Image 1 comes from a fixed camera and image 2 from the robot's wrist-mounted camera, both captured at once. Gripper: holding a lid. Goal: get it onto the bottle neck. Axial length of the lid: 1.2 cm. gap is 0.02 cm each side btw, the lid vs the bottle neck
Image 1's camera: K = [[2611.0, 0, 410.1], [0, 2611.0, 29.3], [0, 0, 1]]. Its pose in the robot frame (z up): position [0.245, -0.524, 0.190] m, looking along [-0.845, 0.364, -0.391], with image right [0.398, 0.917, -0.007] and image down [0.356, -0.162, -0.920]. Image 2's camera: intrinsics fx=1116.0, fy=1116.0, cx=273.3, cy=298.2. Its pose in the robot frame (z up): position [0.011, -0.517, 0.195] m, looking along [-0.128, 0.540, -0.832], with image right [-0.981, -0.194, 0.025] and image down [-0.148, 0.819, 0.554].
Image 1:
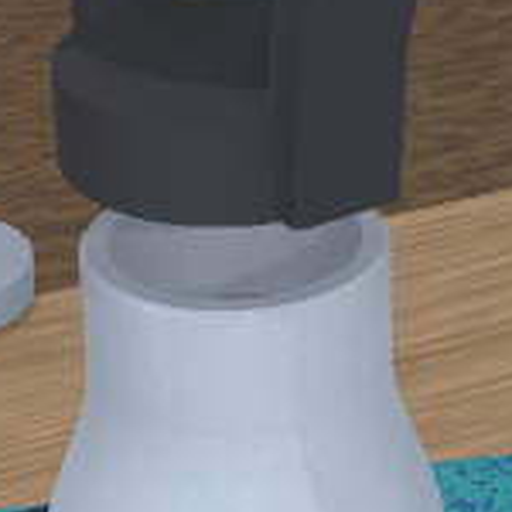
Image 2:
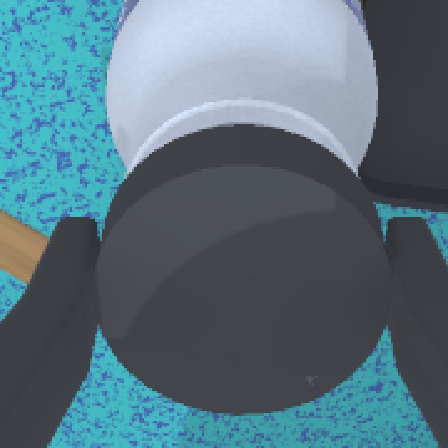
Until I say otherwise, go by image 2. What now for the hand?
It's lined up and straight, so push it straight on.
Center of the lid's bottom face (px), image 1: (231, 149)
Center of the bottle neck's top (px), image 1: (234, 237)
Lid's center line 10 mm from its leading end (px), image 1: (228, 66)
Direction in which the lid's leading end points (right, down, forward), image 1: [0.01, 0.92, 0.39]
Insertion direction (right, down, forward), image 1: [0.01, 0.92, 0.39]
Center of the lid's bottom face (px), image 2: (242, 252)
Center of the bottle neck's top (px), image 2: (242, 212)
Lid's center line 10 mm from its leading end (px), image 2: (243, 292)
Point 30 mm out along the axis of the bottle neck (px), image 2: (243, 332)
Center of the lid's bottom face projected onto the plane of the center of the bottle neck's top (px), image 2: (242, 212)
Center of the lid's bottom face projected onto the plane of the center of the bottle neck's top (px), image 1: (234, 237)
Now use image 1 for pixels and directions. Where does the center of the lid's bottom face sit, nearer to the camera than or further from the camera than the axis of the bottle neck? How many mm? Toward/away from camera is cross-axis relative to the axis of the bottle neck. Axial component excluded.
0.0 mm
